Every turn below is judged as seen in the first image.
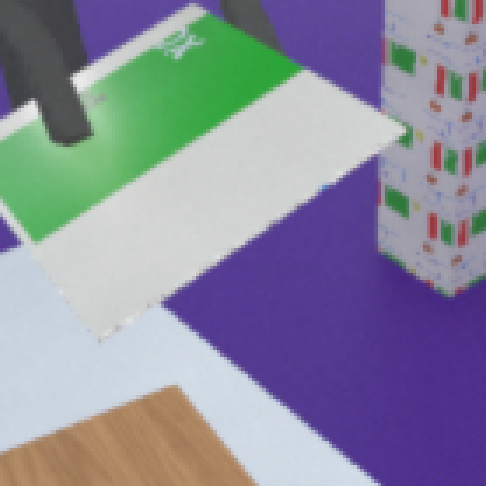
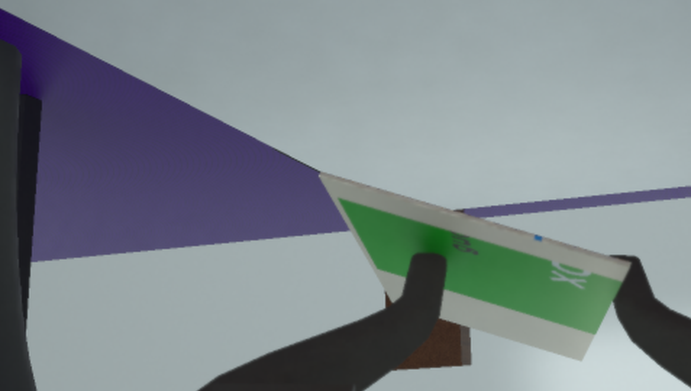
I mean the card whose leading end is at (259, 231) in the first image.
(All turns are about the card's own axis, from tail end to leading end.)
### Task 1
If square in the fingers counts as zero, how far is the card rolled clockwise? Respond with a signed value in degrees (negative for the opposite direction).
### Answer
-17
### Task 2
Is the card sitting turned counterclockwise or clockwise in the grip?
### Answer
counterclockwise
